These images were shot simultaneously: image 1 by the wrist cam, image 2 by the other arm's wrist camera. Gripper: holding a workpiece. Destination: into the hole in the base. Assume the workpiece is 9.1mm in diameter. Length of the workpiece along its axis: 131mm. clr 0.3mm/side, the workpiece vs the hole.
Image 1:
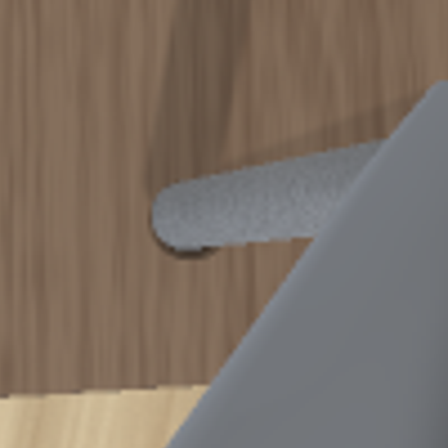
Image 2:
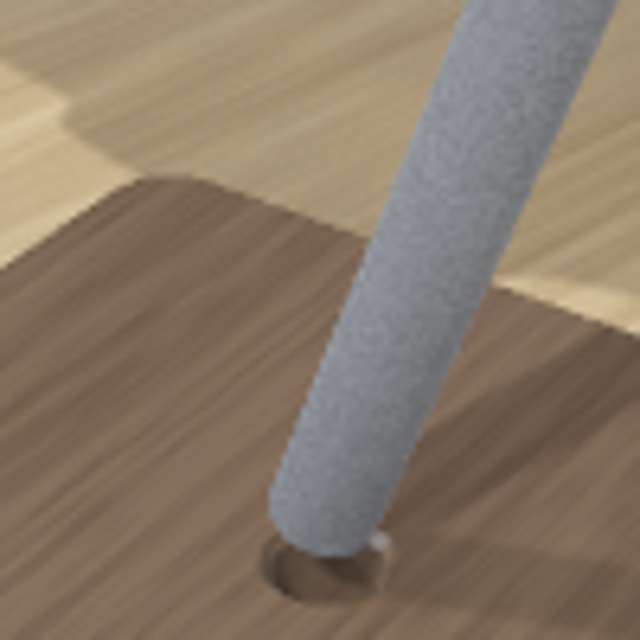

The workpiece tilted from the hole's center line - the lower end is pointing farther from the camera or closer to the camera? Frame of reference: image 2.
farther
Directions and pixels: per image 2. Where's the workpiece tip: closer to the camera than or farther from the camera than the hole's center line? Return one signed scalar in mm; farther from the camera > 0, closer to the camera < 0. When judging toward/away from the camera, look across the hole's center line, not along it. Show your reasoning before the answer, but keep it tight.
Lower end at (323, 511), hole at (329, 561)
Gap along the axis ≈ 4.8 mm
Pushed straight in, it lands at (323, 558)
Its miss has a component of 3.3 px farther from the camera
Scale that way ≈ 7.55 px/mm
Offset = 3.3 / 7.55 = 0.4 mm
=> 0.4
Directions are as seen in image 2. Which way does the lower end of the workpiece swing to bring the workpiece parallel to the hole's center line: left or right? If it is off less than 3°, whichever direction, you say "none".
right
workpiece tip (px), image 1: (185, 215)
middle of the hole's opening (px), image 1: (191, 219)
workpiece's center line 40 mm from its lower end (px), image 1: (300, 197)
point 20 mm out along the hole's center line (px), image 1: (185, 202)
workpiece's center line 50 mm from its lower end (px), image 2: (513, 68)
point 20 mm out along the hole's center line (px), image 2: (330, 357)
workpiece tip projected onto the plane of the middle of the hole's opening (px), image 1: (186, 219)
